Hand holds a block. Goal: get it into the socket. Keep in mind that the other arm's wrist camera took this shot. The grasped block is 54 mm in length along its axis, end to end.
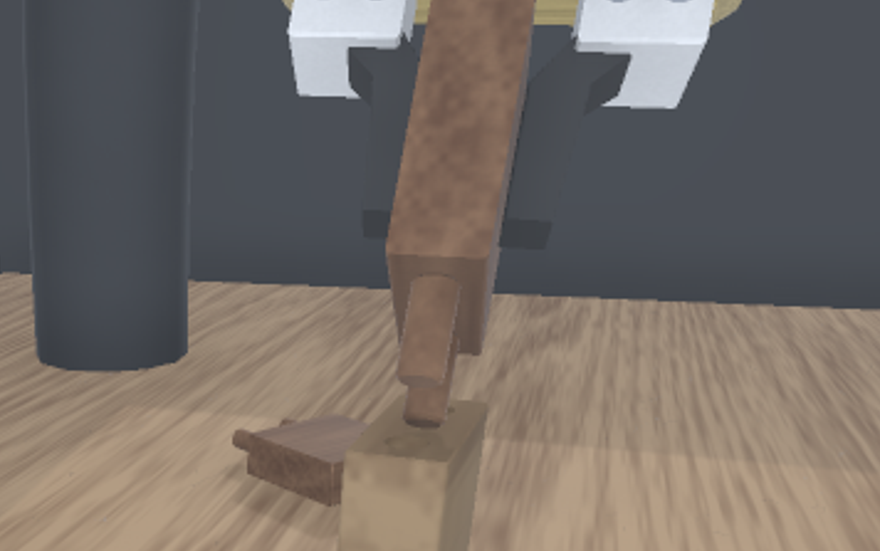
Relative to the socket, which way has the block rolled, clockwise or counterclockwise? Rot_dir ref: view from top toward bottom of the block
counterclockwise
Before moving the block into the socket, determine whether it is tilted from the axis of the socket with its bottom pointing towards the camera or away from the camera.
towards
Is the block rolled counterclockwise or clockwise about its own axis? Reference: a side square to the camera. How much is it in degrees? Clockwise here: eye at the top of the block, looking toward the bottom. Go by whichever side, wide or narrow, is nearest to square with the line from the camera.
clockwise, 5 degrees
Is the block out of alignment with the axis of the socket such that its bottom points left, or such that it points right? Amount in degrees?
left, 4 degrees
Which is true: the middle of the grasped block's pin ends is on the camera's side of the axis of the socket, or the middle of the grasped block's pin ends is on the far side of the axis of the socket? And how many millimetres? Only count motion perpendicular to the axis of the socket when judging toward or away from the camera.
camera's side, 13.7 mm
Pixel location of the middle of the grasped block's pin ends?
[420, 404]
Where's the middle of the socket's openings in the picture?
[421, 424]
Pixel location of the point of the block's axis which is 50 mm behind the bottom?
[478, 86]
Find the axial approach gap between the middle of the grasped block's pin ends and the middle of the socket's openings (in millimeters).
7.2 mm
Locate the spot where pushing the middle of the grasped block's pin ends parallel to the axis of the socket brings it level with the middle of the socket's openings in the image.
[415, 449]
